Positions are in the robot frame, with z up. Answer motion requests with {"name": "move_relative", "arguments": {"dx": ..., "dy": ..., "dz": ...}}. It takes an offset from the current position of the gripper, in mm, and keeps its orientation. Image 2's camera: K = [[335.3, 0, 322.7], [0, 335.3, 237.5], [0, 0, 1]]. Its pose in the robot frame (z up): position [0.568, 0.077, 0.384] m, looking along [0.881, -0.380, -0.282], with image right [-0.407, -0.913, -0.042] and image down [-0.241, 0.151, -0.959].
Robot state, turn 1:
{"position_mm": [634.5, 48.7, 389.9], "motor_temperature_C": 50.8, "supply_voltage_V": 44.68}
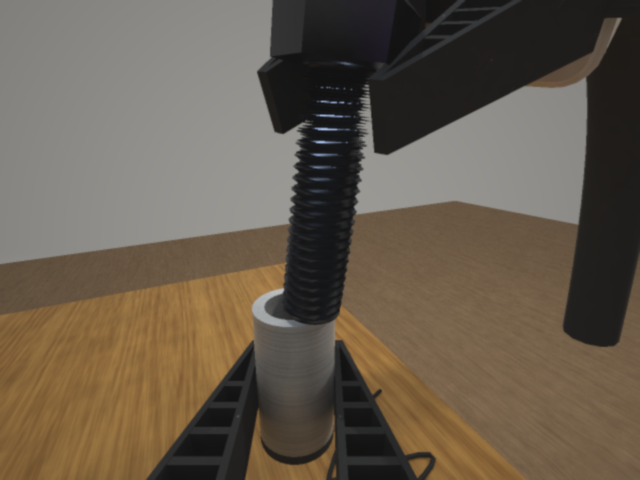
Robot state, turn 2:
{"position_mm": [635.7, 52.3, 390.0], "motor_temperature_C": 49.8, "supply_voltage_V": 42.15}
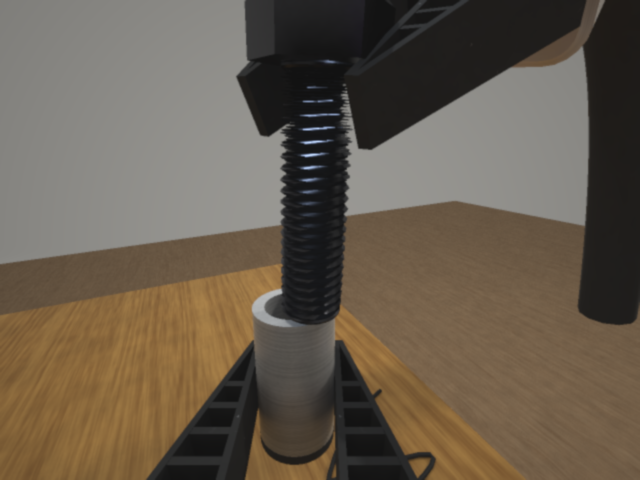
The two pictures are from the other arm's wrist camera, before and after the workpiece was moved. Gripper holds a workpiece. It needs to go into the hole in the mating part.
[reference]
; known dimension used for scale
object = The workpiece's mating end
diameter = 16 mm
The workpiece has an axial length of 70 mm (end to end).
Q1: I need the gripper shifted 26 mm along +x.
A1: {"name": "move_relative", "arguments": {"dx": 26.0, "dy": 0.0, "dz": 0.0}}
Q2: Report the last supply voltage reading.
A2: 42.15 V
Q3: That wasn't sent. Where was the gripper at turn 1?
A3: [634.5, 48.7, 389.9]
